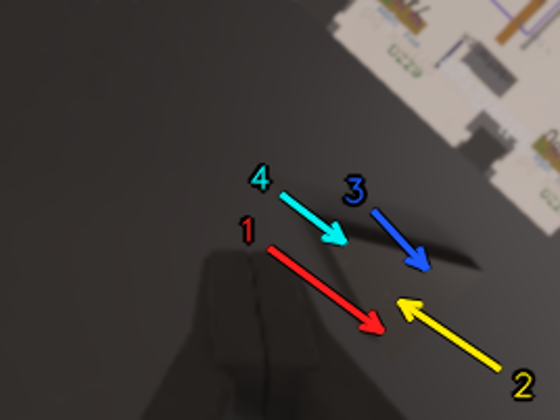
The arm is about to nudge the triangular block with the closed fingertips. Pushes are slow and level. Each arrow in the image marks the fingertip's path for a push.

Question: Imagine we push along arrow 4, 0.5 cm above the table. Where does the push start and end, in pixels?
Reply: From (283, 195) to (343, 241)

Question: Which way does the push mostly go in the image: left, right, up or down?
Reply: right

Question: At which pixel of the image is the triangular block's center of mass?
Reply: (394, 281)

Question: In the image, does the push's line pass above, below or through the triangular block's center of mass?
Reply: Through it

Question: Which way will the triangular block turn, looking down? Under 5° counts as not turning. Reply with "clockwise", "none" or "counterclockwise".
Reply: none
